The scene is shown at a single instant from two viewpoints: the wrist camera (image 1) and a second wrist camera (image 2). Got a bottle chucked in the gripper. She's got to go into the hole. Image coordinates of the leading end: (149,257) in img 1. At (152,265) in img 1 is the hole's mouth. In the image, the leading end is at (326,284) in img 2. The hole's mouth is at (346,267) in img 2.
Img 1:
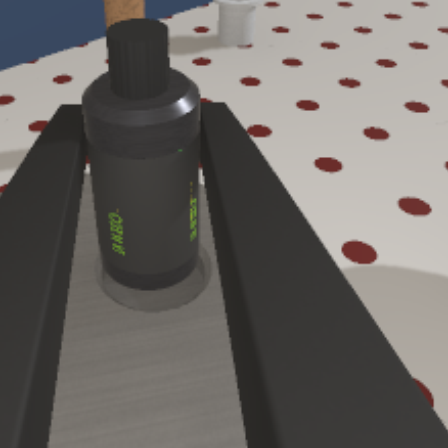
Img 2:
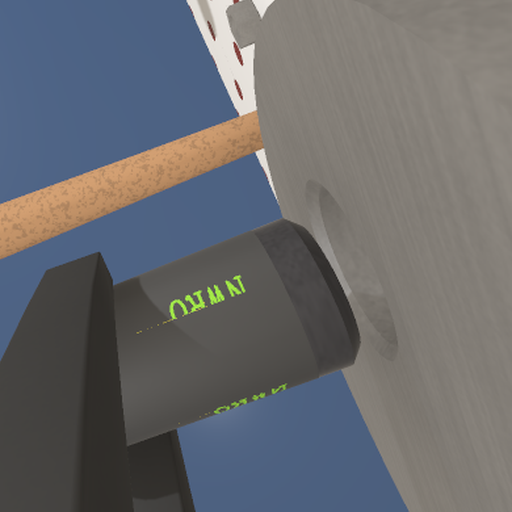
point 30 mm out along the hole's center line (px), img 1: (150,166)
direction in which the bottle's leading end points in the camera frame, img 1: [0.06, 0.86, 0.51]
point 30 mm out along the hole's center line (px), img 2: (165,329)
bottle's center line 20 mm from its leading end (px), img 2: (204,330)
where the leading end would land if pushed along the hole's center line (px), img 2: (351,276)
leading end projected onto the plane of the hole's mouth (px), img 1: (150,269)
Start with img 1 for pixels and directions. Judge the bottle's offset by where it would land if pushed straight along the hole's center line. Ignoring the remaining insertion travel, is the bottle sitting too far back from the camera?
No.
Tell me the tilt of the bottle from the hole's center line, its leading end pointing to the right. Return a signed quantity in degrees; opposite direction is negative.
+1
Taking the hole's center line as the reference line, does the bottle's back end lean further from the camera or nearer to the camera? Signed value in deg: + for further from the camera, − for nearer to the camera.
-1
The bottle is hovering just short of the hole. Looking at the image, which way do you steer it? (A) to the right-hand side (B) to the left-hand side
A
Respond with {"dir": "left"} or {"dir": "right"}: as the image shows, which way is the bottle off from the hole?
{"dir": "left"}
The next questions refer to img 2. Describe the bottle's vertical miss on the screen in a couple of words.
Too far down
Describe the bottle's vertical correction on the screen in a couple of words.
Move it up
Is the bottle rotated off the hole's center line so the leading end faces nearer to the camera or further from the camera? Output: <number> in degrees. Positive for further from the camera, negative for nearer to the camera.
0
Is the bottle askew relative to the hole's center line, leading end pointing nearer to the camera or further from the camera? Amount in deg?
0°
